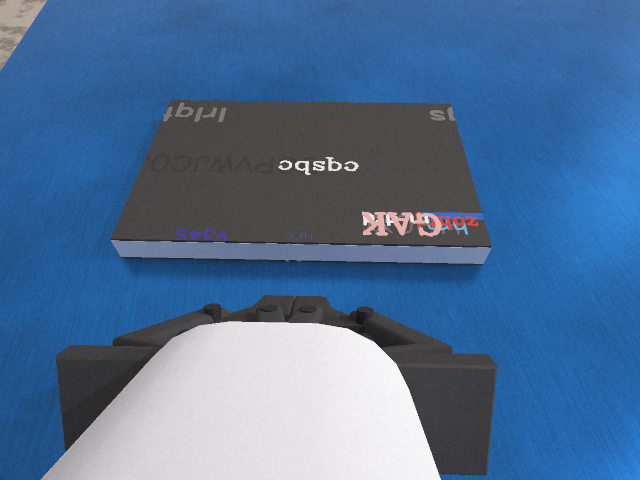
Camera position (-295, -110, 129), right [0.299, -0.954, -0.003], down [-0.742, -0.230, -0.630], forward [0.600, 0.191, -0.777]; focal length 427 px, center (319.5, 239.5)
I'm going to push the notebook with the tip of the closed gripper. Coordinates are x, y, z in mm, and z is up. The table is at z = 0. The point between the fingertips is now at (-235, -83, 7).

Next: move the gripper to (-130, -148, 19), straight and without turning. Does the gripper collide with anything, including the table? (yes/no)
yes
